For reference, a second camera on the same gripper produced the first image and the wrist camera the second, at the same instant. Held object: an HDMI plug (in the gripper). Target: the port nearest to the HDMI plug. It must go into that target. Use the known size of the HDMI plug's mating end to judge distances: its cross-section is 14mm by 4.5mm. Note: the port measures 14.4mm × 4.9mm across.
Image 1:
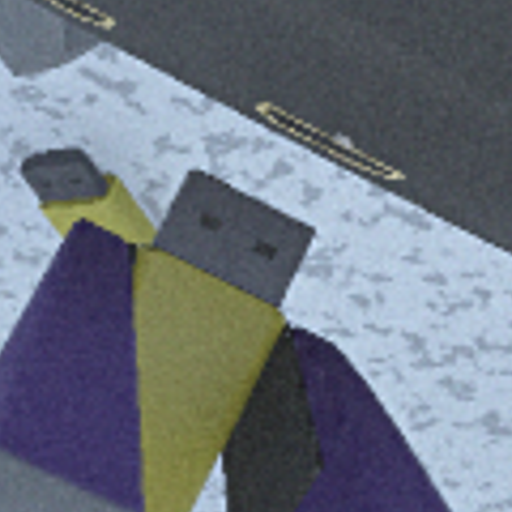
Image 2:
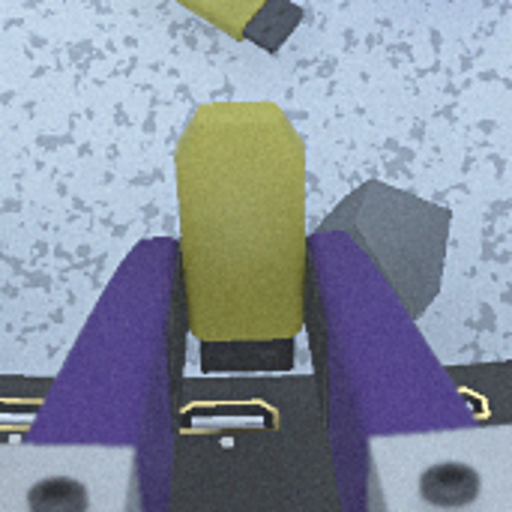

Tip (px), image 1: x=251, y=199
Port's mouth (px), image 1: x=327, y=142
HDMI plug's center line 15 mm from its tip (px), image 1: x=185, y=332
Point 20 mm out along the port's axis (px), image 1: x=239, y=323
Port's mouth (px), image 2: x=227, y=416
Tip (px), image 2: x=248, y=362
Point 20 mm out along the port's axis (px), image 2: x=221, y=329
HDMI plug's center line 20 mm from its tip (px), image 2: x=244, y=267
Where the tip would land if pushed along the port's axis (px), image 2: x=249, y=395
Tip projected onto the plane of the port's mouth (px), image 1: x=284, y=129
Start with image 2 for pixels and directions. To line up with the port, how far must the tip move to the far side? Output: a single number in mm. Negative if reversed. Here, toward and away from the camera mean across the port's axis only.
-4.3
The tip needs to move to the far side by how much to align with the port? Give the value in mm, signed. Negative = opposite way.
-4.3
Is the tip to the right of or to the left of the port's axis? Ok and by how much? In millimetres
3.6 mm right
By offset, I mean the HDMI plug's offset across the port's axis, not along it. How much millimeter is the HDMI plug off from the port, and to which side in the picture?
3.6 mm to the right
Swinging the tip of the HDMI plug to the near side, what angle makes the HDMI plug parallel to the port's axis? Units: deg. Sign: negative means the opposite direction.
0
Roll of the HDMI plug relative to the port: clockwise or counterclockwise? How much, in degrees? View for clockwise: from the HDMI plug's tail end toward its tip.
1° counterclockwise
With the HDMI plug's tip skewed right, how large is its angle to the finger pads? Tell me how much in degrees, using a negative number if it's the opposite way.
0
